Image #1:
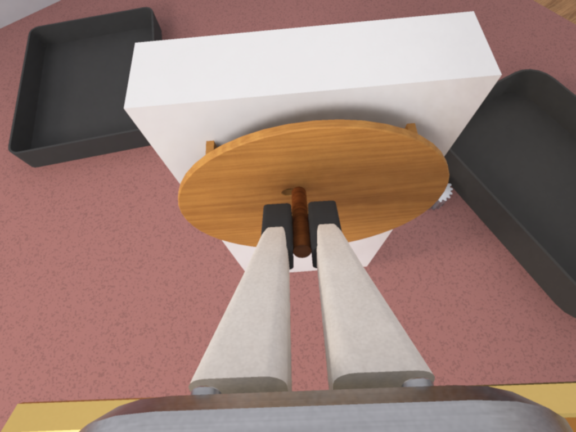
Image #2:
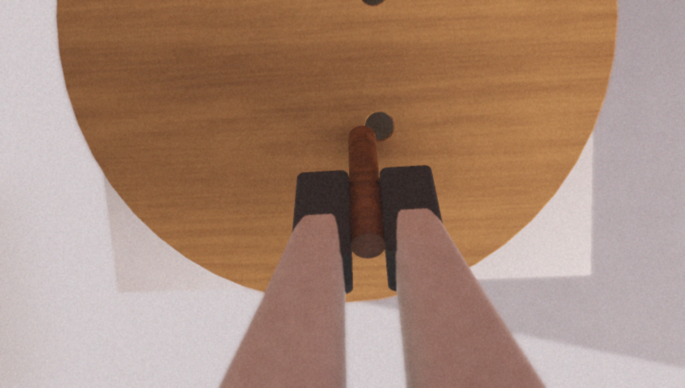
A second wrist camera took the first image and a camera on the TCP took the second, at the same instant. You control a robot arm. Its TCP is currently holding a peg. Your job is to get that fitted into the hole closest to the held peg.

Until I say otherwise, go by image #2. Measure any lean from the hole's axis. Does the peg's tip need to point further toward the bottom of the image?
Yes

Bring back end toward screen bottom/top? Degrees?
Toward screen top, 28°

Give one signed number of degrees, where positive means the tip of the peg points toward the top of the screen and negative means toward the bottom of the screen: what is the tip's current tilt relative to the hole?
28

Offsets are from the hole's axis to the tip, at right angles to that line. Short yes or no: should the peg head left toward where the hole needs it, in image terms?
No

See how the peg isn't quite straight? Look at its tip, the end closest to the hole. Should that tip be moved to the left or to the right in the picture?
Right

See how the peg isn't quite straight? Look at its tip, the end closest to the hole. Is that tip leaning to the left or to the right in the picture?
Left

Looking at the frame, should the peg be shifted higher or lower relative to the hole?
Higher
